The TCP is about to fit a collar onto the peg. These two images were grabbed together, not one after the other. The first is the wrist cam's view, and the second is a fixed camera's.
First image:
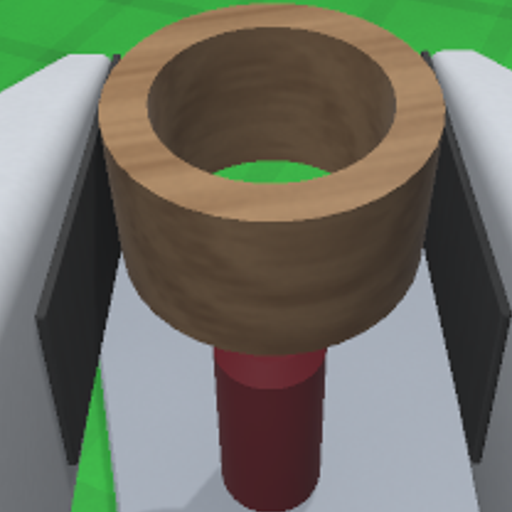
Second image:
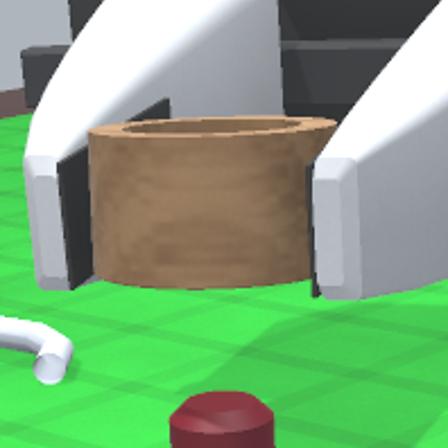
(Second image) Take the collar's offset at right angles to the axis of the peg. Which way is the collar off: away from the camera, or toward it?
away
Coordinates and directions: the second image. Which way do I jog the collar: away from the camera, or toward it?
toward
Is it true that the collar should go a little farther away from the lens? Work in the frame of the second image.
No
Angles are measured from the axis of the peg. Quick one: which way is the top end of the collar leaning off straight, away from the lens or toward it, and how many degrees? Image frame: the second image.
Away from the lens, 3.9°
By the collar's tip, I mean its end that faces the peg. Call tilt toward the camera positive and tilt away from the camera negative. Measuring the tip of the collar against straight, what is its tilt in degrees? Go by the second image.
+3.9°
